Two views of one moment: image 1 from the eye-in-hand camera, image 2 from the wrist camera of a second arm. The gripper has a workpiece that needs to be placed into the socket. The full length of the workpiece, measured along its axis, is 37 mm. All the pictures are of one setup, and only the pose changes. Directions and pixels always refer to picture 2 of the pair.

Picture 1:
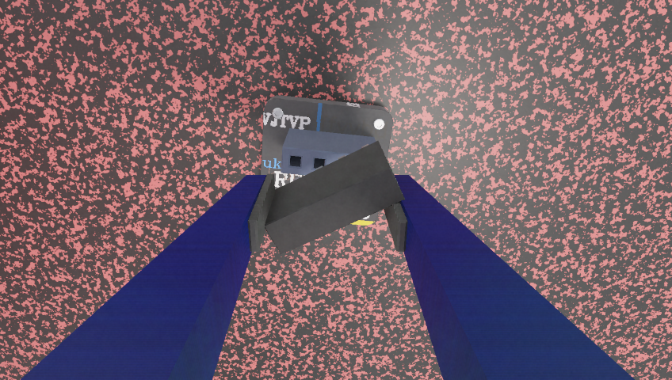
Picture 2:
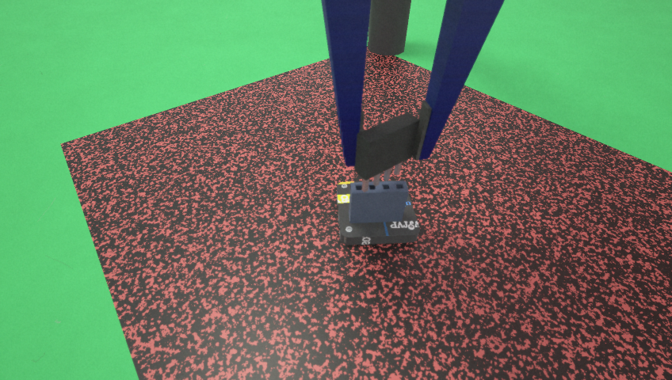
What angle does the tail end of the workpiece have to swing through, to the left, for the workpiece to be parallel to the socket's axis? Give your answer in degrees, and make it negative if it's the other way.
0
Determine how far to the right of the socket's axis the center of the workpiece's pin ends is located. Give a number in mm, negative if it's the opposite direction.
+0.6
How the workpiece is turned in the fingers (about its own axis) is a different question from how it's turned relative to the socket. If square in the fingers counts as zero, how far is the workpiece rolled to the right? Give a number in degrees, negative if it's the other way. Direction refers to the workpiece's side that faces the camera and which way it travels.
+26
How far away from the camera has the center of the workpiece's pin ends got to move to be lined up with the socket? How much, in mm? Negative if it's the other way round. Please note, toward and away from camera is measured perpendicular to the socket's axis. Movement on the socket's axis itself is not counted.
+1.9
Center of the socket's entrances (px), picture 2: [379, 186]

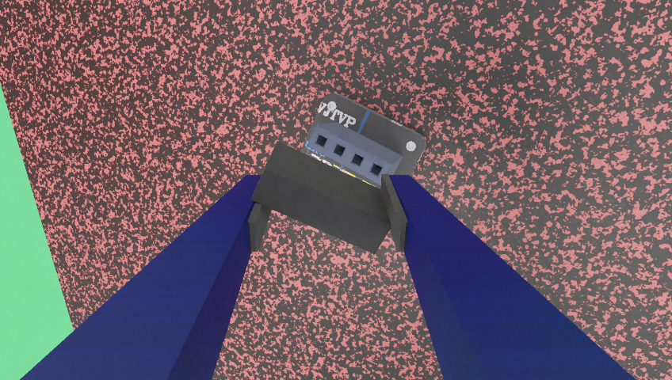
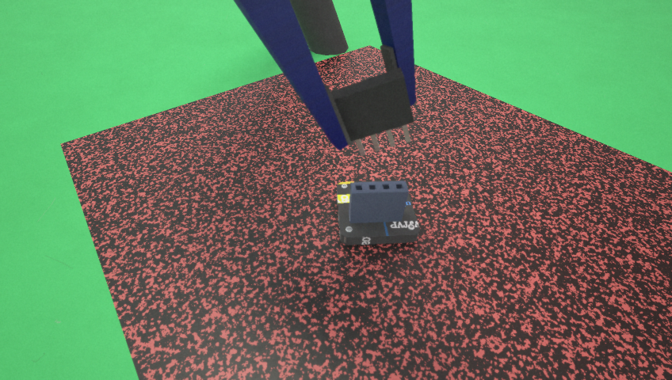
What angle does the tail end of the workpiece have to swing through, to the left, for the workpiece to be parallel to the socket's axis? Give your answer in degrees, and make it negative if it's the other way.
-20
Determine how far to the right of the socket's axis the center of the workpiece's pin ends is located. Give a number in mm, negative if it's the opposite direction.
0.0
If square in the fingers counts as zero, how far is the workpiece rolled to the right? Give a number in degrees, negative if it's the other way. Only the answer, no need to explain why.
-26
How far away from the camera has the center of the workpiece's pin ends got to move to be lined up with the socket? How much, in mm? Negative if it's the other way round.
0.0
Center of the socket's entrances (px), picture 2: [379, 186]

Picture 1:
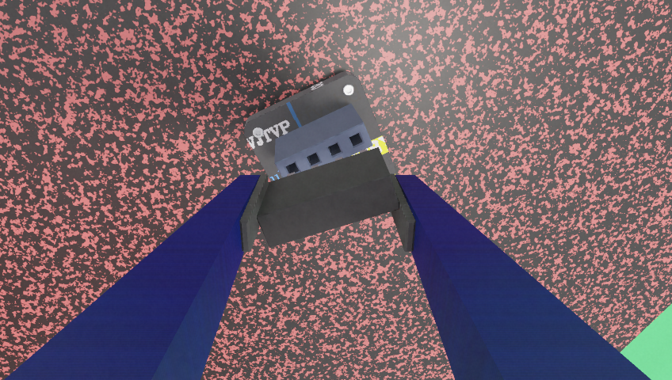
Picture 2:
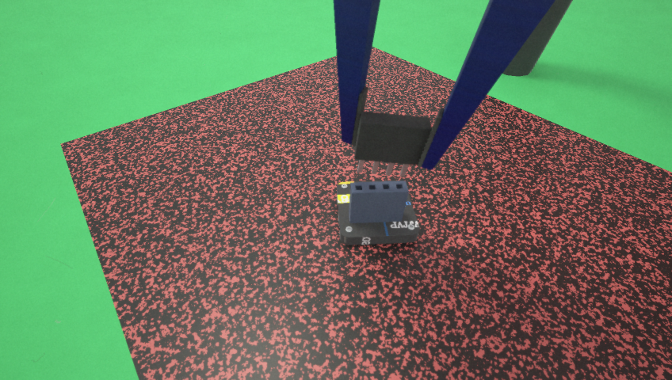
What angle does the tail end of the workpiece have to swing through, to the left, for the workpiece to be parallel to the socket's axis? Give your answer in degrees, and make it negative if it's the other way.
+5
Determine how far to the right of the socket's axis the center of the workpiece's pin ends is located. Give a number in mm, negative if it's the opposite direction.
-0.3
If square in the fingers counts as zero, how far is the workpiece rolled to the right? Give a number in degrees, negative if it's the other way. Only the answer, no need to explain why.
+19
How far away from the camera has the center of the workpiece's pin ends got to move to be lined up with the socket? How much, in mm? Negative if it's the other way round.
+0.5
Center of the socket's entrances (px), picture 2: [379, 186]

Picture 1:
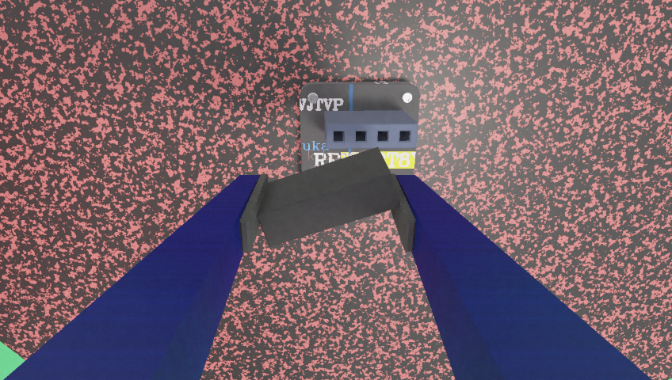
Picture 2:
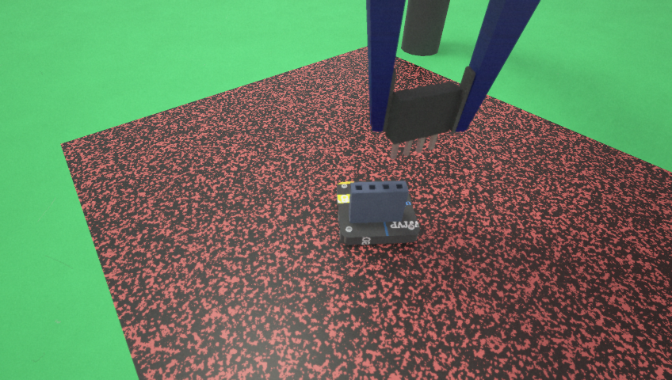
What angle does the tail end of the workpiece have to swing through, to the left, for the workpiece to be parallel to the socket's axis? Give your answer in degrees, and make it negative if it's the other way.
+1
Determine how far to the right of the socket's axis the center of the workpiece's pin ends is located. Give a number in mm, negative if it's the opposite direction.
+14.4
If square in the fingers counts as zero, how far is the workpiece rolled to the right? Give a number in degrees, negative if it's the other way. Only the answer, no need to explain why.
+19
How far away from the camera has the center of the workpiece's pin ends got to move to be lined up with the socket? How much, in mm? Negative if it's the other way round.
-9.5
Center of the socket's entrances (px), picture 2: [379, 186]

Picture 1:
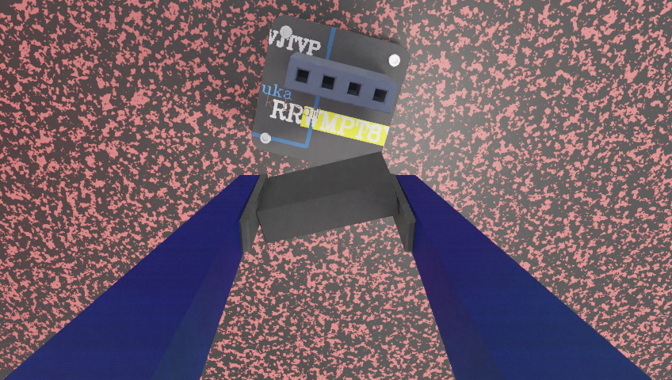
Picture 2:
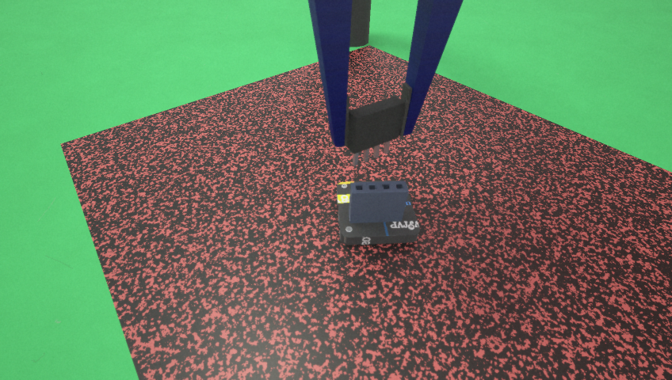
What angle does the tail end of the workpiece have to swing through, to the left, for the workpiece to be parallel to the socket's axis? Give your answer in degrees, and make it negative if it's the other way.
0
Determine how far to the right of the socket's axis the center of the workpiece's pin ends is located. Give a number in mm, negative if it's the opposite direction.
-7.4
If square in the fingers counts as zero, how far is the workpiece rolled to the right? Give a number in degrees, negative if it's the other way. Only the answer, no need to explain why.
+14
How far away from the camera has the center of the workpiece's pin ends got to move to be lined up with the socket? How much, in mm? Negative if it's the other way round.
-23.5
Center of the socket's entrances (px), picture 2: [379, 186]

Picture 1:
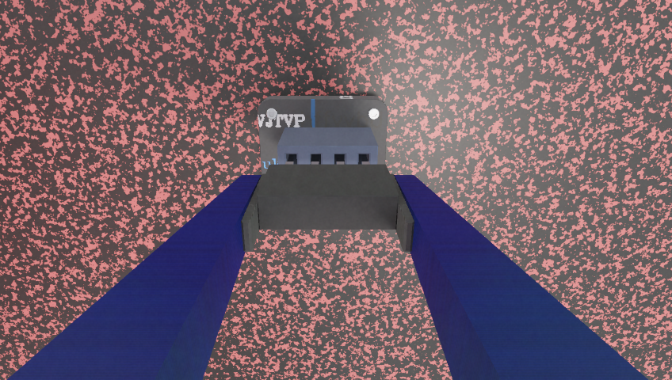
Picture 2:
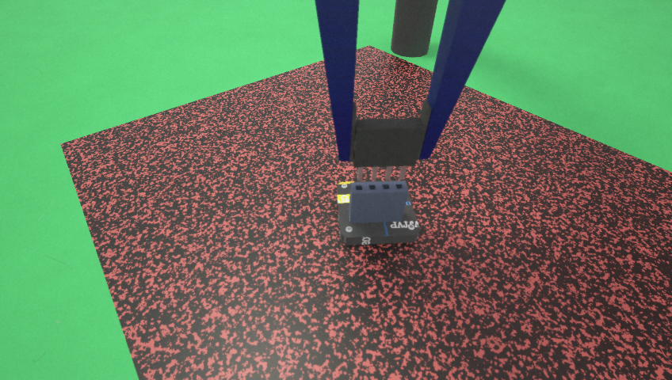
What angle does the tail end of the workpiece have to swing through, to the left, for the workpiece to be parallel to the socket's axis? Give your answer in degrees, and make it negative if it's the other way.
0
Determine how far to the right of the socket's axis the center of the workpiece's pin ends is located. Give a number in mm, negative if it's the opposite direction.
0.0
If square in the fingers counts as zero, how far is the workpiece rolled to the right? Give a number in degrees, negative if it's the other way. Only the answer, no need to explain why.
0
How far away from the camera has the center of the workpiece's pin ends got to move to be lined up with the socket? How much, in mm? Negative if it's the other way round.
0.0
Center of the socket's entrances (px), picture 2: [379, 186]
